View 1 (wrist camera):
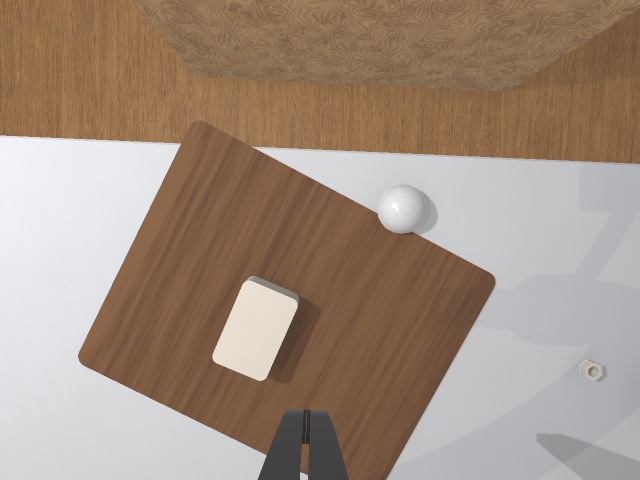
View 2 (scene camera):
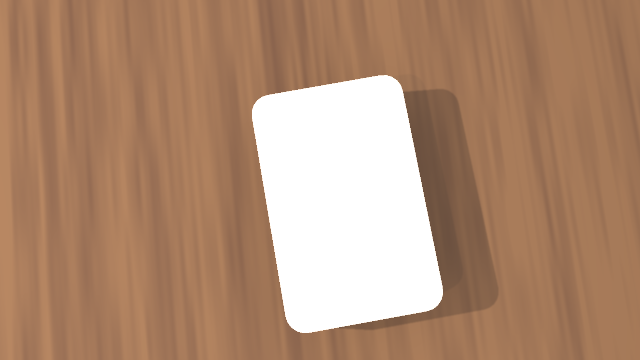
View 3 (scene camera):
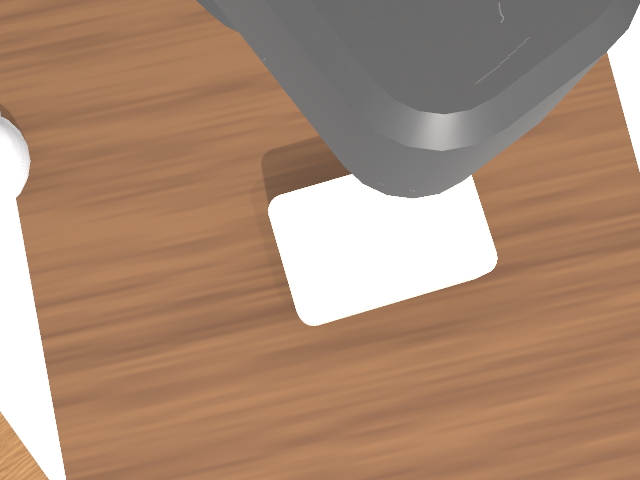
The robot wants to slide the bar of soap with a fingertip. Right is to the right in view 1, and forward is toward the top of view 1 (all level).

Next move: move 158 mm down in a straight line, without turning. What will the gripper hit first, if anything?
Nothing
